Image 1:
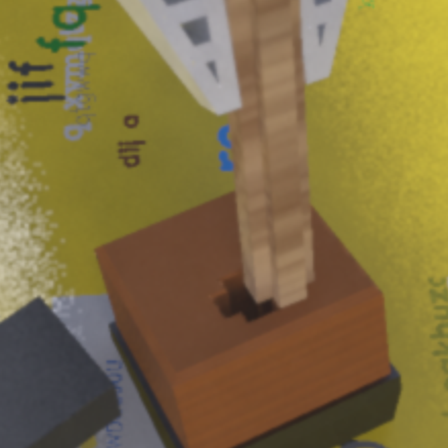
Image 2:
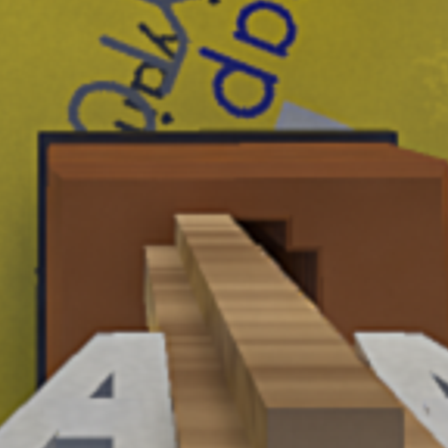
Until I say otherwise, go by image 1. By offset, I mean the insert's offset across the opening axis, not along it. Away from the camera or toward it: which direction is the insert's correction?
Toward the camera.
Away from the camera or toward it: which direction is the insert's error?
Away from the camera.
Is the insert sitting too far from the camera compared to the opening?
Yes
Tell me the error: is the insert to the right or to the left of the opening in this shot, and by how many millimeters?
To the right, 6.1 millimeters
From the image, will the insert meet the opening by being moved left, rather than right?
Yes
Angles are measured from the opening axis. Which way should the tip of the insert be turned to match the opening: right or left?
Right
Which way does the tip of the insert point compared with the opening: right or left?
Left
